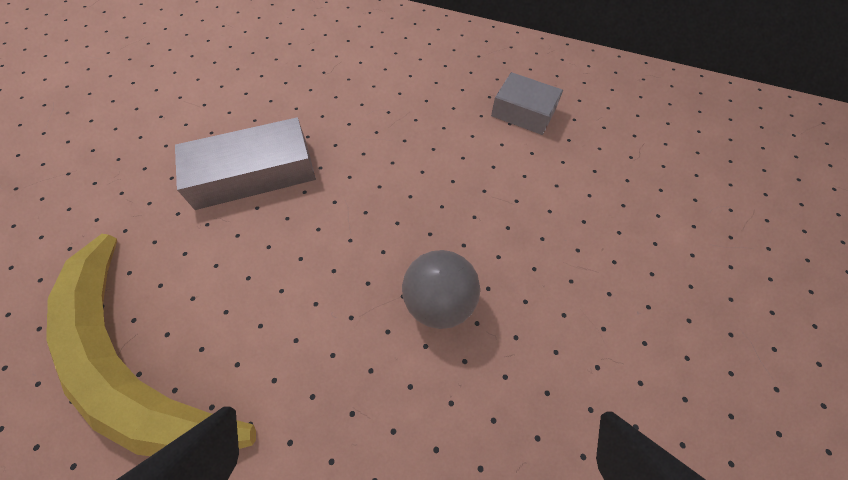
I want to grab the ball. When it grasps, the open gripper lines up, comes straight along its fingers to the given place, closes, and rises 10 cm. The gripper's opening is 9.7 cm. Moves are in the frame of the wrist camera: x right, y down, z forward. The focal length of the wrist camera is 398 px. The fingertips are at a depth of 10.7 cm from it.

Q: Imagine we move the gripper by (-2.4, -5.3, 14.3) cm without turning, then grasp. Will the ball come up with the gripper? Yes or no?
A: No

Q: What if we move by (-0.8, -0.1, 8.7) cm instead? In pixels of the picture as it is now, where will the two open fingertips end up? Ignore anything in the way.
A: (305, 344) and (504, 347)

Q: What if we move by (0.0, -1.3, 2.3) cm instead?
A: (270, 359) and (567, 363)

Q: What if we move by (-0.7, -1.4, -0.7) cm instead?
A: (194, 391) and (581, 396)

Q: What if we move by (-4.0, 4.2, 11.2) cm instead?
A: (259, 410) and (436, 412)

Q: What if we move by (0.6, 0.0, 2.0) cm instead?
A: (285, 402) and (589, 406)

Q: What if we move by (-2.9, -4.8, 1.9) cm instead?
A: (174, 252) and (481, 257)

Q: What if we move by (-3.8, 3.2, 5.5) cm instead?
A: (206, 445) and (444, 449)

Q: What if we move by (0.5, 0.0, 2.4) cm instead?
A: (285, 396) and (580, 401)
